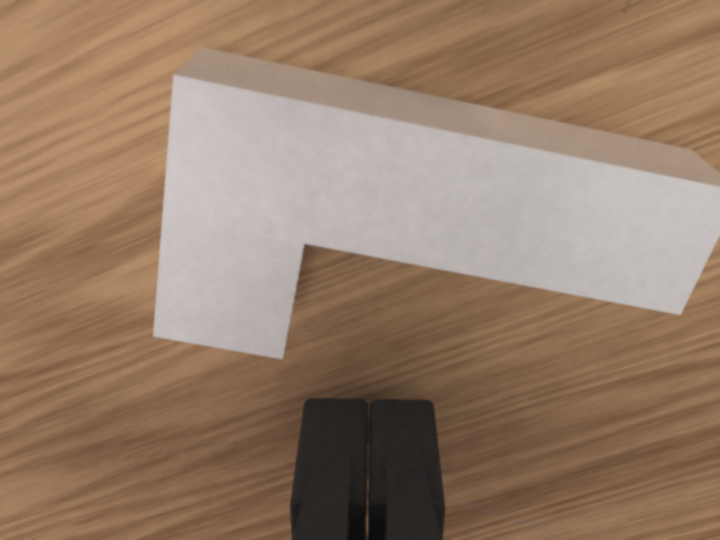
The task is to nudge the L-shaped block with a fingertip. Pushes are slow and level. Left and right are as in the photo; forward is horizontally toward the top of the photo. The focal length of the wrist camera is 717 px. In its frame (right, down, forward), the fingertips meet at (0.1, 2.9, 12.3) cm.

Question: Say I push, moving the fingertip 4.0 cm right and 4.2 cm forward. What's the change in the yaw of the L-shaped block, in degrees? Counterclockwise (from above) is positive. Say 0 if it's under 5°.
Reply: 22

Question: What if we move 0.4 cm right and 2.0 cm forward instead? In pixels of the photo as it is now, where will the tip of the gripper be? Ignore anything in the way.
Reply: (391, 339)

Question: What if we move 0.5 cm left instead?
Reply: (342, 435)

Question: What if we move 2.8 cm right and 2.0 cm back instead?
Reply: (521, 523)
